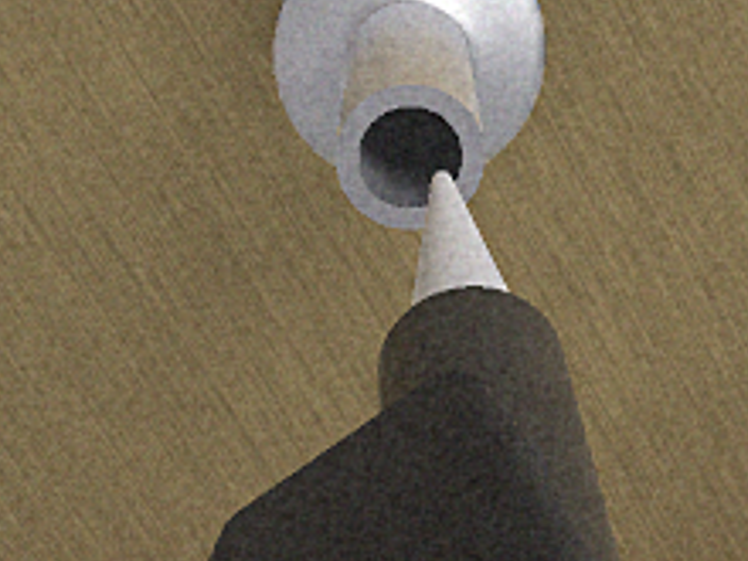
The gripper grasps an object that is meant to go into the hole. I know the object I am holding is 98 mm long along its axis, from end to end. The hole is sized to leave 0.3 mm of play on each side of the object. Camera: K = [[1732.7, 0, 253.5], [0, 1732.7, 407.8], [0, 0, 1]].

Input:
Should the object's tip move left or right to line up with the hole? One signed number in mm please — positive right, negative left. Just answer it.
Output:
-3

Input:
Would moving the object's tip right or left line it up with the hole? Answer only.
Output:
left

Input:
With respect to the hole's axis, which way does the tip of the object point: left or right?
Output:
left

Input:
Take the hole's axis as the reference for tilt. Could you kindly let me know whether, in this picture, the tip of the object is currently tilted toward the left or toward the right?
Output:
The tip is tilted toward the left.

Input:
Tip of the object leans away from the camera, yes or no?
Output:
No

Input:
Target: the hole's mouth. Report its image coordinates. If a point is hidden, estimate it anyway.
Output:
(409, 158)

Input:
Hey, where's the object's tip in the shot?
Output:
(441, 181)

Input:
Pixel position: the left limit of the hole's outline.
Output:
(357, 160)

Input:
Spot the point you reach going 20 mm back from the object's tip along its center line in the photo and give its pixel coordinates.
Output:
(452, 253)

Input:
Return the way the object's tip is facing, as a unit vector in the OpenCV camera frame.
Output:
[0.05, -0.43, 0.90]

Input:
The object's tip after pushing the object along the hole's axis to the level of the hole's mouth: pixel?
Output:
(440, 156)

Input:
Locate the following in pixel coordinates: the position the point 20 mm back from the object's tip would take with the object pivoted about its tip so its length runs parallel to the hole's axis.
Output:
(446, 244)

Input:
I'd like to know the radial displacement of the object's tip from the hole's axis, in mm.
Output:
3
